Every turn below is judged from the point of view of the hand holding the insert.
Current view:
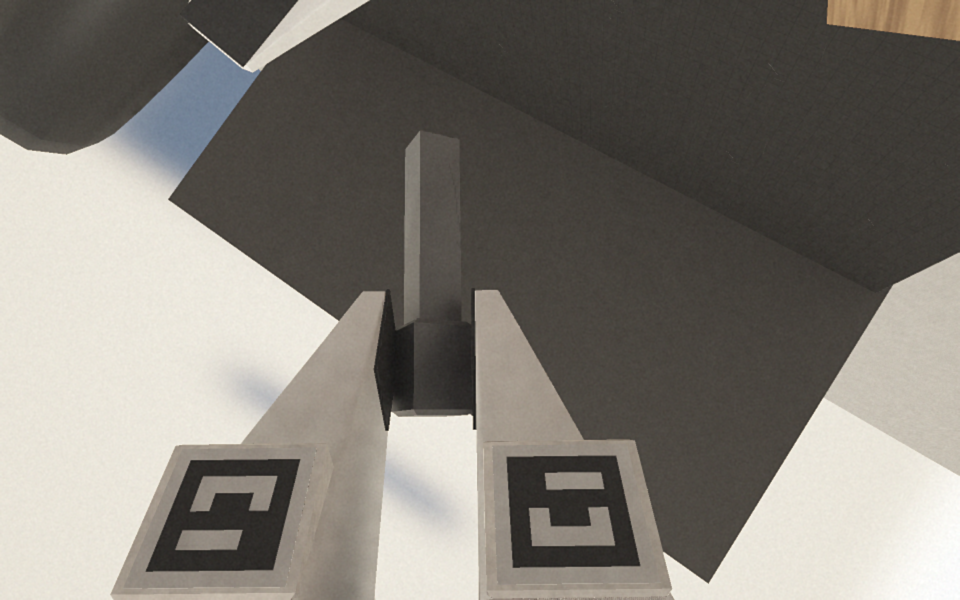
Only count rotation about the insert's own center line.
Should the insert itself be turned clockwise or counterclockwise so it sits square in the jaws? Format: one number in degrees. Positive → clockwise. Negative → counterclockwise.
-27
